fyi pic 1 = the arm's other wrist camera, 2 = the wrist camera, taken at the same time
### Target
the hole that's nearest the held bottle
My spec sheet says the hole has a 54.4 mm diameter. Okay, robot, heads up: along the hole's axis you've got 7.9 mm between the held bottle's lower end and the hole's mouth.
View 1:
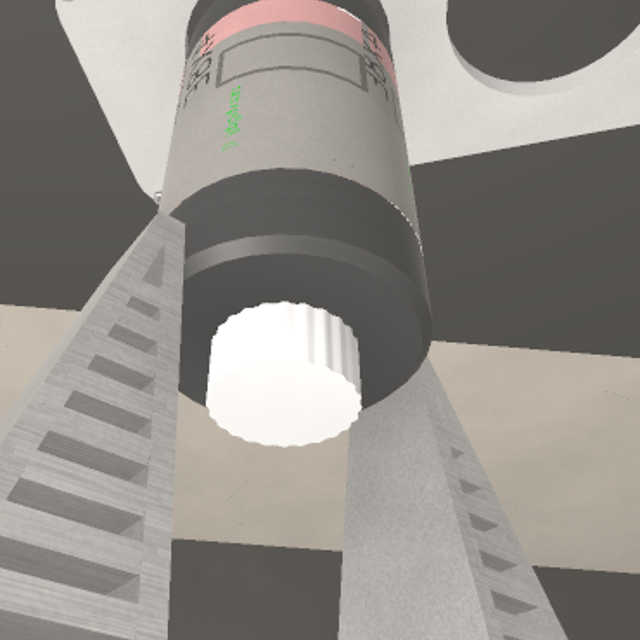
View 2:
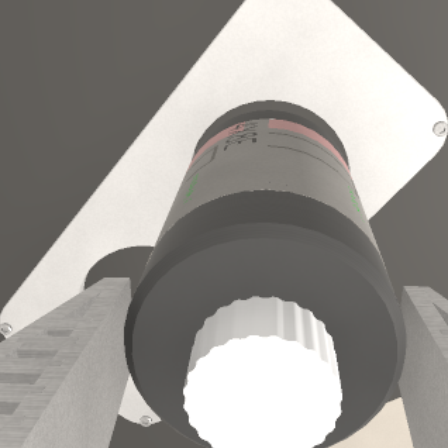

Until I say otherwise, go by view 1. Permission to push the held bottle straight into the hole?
Yes. It's lined up and straight, so slide it straight in.
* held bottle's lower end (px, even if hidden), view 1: (288, 73)
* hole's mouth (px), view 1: (287, 57)
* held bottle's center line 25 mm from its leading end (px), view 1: (287, 131)
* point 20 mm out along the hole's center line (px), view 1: (286, 100)
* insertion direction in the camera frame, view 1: [0.03, -0.78, 0.62]
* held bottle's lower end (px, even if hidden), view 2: (267, 189)
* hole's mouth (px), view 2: (269, 180)
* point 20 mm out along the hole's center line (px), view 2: (268, 202)
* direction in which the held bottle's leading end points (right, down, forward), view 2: [0.04, -0.40, 0.92]
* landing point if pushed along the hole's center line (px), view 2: (268, 181)
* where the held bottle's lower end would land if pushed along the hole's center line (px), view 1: (289, 57)
